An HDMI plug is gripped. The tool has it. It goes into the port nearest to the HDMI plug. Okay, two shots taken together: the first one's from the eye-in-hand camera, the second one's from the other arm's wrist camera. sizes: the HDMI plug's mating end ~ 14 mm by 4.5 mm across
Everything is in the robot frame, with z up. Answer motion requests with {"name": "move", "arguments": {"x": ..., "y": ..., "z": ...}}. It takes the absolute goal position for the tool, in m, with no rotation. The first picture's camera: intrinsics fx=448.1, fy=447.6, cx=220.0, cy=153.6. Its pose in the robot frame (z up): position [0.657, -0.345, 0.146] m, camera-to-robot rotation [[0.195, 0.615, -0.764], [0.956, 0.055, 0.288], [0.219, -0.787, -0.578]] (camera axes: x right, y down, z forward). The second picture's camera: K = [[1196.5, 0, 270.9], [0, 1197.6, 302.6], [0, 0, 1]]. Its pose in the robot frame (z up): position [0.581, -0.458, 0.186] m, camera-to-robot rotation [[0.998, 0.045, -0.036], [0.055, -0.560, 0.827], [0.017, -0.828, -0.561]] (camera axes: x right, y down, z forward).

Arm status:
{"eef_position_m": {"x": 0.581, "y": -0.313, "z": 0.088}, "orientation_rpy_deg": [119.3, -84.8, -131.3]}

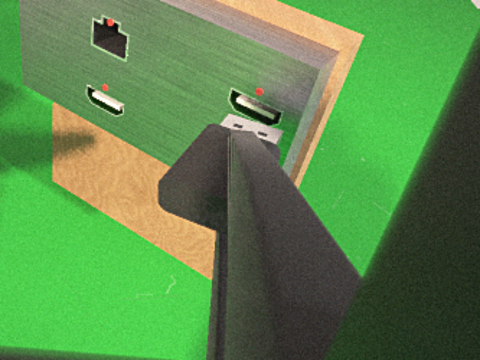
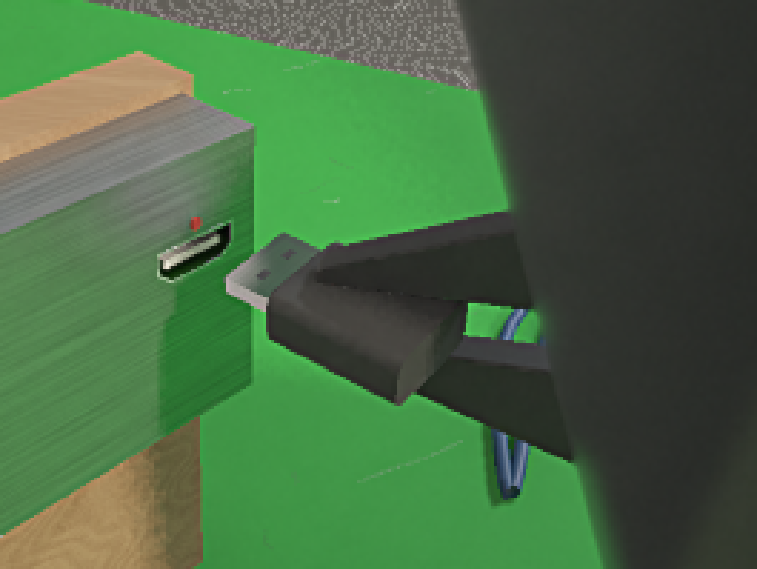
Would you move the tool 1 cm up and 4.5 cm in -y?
{"name": "move", "arguments": {"x": 0.581, "y": -0.358, "z": 0.098}}
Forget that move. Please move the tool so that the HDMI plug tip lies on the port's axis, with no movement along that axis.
{"name": "move", "arguments": {"x": 0.578, "y": -0.316, "z": 0.088}}
